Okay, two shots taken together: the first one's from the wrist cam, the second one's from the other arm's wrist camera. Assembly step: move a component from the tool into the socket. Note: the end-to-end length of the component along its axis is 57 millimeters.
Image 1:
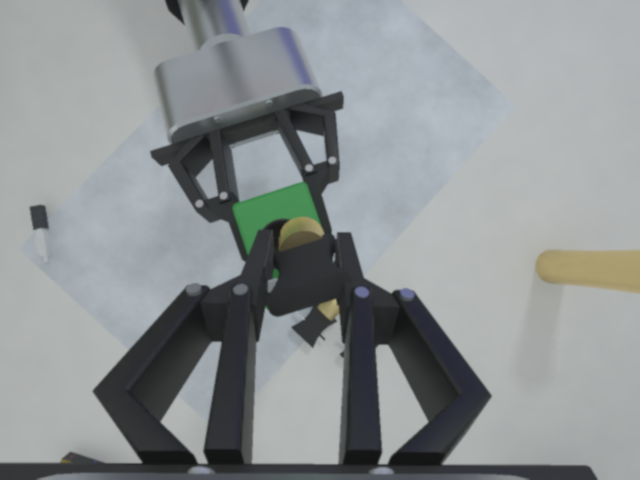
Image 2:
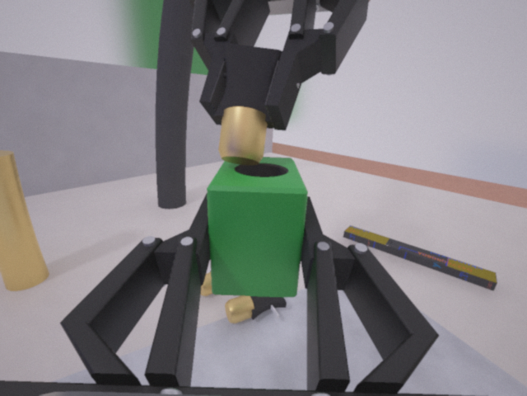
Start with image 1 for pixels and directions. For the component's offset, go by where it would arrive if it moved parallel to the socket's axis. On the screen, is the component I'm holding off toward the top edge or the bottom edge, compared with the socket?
top
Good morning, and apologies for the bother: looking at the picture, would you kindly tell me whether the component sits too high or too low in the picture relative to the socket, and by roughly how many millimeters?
Too high, by 5 mm
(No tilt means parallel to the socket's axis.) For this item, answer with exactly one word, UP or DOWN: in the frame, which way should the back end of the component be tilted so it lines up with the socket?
UP
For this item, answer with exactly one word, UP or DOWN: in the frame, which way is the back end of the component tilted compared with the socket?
DOWN
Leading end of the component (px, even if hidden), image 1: x=301, y=235
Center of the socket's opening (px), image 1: x=283, y=244
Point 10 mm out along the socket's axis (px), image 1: x=281, y=243
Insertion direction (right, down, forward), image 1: [-0.04, 0.04, 1.00]
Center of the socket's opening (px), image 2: x=261, y=169
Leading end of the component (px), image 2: x=240, y=161
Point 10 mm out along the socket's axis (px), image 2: x=262, y=149
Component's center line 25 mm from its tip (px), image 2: x=245, y=112
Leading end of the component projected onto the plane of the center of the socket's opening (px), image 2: x=240, y=169
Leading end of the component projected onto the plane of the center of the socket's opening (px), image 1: x=301, y=235
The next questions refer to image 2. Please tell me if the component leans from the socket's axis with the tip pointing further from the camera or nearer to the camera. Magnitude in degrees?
25 degrees nearer
